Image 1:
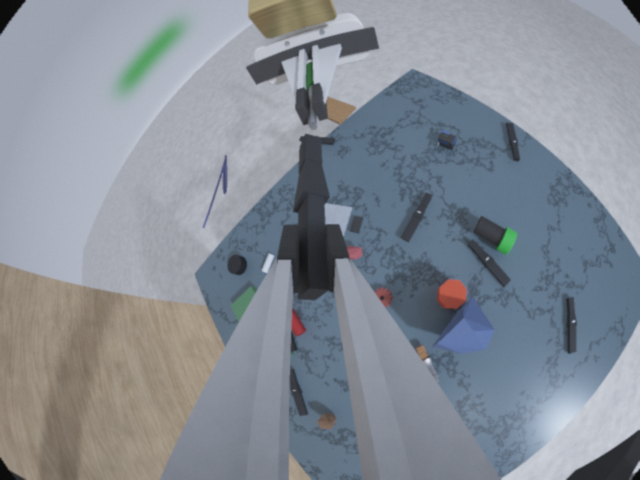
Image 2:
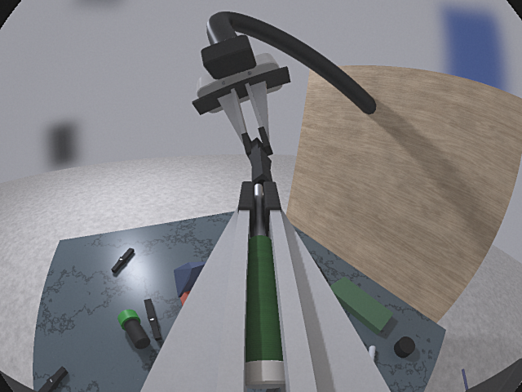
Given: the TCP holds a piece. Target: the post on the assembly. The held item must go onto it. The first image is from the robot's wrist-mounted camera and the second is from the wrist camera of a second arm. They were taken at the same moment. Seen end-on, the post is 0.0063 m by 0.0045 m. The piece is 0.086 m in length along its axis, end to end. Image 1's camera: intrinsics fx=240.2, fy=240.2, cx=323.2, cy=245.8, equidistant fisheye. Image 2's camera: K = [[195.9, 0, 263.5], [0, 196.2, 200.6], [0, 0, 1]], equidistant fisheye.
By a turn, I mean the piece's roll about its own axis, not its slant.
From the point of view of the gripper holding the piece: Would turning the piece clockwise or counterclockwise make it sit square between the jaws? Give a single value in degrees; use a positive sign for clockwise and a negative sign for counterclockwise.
-19.1

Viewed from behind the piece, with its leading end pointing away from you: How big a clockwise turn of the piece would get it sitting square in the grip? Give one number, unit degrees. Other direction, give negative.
-19.1

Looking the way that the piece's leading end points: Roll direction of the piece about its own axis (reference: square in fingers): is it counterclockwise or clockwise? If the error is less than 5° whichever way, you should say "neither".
clockwise
